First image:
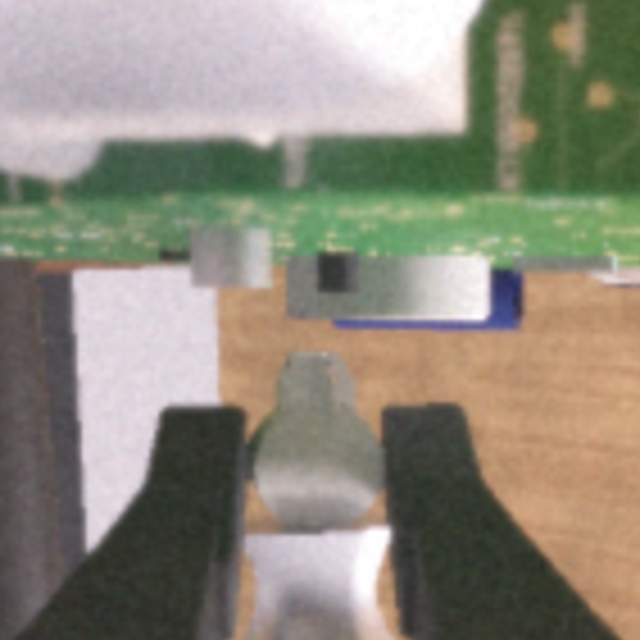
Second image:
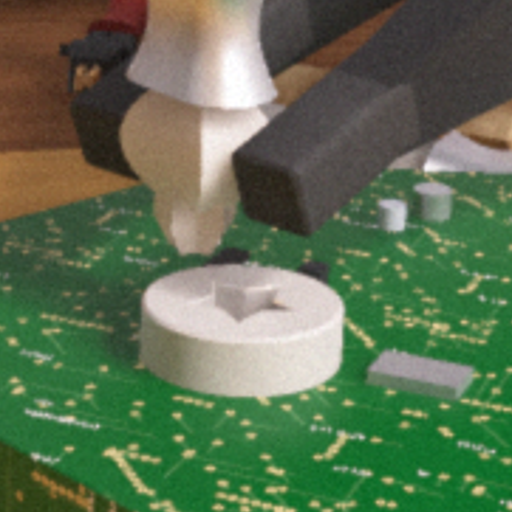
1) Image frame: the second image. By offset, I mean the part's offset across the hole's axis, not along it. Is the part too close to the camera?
No.
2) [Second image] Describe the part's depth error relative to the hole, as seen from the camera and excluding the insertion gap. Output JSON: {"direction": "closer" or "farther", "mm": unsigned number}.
{"direction": "farther", "mm": 6.2}
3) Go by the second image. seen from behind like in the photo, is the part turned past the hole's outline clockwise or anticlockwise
clockwise
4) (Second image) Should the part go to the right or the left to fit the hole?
It should go to the right.
